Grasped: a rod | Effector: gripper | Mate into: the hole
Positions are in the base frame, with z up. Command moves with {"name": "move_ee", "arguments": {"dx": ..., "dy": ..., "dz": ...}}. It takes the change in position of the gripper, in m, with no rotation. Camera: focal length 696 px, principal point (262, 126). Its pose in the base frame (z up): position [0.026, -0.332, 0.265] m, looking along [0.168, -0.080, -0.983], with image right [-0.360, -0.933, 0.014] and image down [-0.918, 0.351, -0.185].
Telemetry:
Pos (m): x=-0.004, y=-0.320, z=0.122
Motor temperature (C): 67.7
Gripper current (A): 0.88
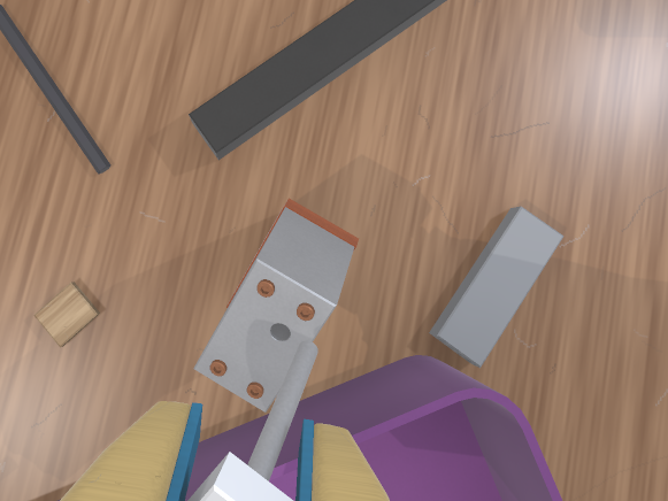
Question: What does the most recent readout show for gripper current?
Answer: 0.88 A
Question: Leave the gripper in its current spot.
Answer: {"name": "move_ee", "arguments": {"dx": 0.000, "dy": 0.000, "dz": 0.000}}
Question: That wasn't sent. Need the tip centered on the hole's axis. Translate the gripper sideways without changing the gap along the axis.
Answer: {"name": "move_ee", "arguments": {"dx": 0.001, "dy": 0.009, "dz": -0.004}}
